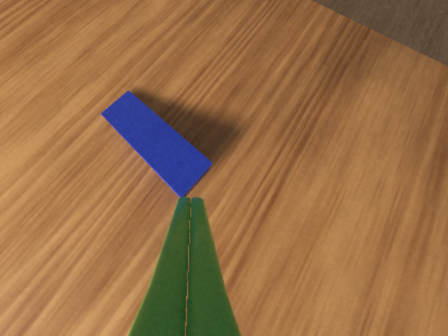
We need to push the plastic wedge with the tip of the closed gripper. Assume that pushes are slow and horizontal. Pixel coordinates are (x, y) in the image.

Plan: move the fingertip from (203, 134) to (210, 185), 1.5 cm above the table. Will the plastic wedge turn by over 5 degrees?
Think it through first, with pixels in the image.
In the image, it goes mostly down.
The center of mass is at (163, 149).
The push's line passes right of the center of mass.
Pushing down, right of the center of mass, turns it clockwise.
Answer: Yes
